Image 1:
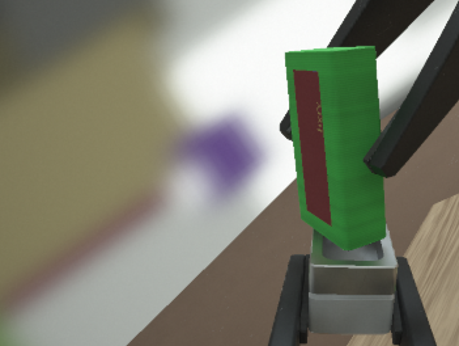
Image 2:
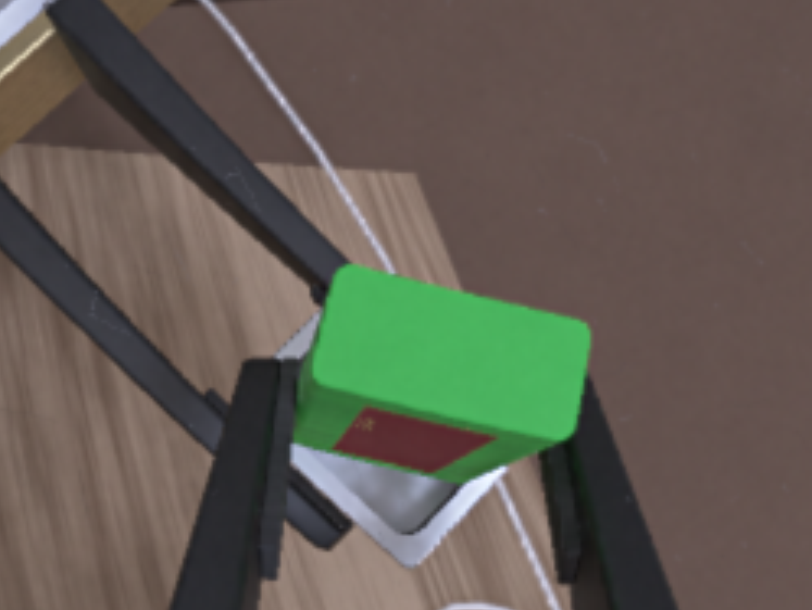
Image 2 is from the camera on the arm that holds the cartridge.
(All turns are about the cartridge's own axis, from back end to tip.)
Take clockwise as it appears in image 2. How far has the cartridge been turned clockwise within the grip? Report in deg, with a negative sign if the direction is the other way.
12
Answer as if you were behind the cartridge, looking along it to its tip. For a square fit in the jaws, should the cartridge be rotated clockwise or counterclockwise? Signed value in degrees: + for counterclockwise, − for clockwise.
12
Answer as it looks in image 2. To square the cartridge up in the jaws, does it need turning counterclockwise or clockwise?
Counterclockwise
